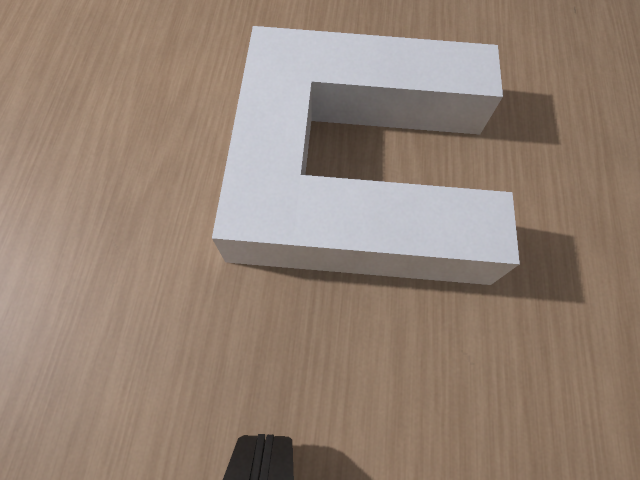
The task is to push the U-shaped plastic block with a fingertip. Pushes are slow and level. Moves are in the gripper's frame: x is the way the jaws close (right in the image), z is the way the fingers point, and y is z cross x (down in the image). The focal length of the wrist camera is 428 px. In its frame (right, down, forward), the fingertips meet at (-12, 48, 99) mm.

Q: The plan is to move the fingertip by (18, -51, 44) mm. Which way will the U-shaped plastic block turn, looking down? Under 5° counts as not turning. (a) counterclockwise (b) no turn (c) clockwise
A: b
